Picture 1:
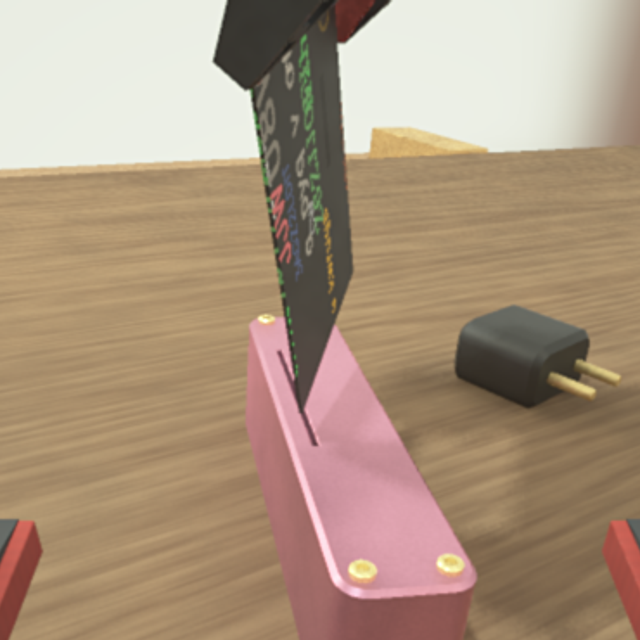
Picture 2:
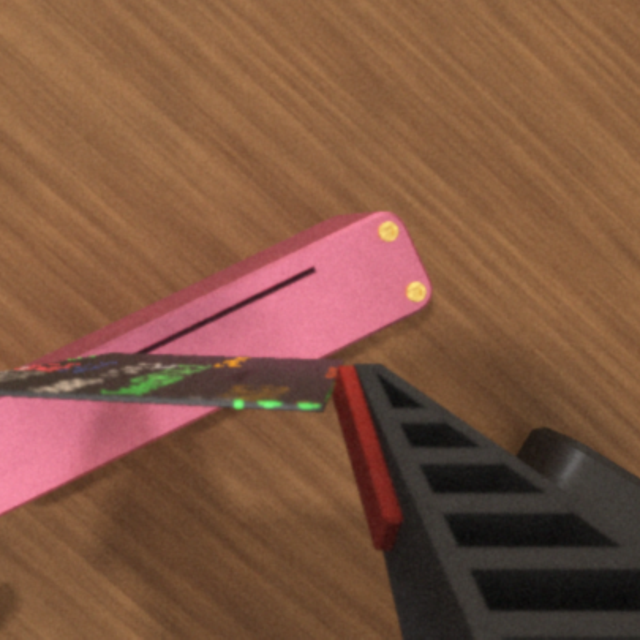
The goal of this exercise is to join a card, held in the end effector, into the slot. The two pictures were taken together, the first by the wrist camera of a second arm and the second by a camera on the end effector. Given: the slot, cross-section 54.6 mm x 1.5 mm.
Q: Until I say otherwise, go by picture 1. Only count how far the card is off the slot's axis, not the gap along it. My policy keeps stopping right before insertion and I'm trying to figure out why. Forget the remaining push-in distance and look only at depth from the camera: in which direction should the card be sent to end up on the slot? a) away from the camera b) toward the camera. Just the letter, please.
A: a

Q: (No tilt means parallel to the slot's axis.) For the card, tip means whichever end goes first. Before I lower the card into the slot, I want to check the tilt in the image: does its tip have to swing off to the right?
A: No

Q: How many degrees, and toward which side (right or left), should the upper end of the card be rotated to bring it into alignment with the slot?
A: 9° to the right

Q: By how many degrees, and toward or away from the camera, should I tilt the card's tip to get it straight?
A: 18 degrees, toward the camera.

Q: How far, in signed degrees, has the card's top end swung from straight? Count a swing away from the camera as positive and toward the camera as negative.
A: -18°

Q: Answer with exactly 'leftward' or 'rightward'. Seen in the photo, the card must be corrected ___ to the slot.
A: leftward

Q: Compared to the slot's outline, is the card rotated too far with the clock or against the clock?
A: with

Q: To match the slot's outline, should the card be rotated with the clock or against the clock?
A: against
